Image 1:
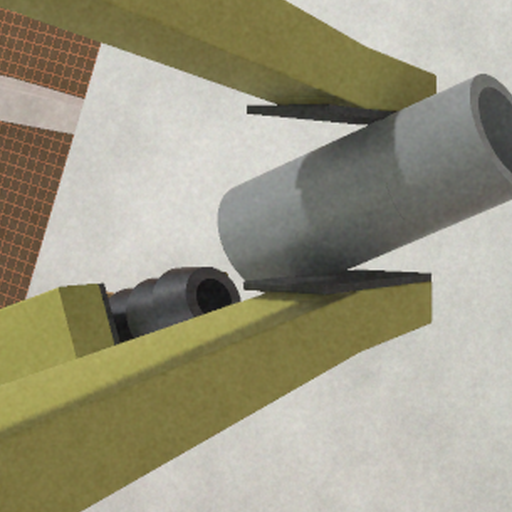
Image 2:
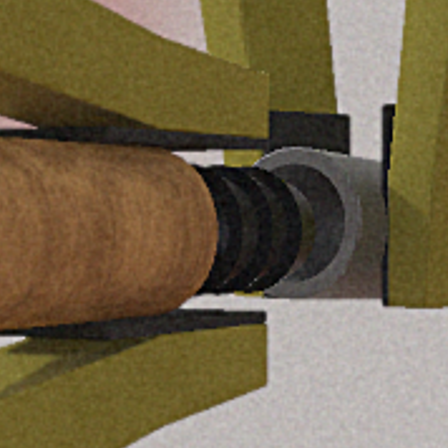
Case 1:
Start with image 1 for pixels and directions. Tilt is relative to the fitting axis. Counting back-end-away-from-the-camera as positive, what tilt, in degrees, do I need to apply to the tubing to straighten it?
-3 degrees
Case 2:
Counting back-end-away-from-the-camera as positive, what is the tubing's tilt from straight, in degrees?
3 degrees
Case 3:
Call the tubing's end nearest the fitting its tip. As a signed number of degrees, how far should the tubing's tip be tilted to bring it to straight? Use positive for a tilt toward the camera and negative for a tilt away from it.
-3°
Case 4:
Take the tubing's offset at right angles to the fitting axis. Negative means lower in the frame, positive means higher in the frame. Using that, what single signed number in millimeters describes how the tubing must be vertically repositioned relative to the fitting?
-5.2 mm
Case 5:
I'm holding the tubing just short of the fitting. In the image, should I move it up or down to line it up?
down
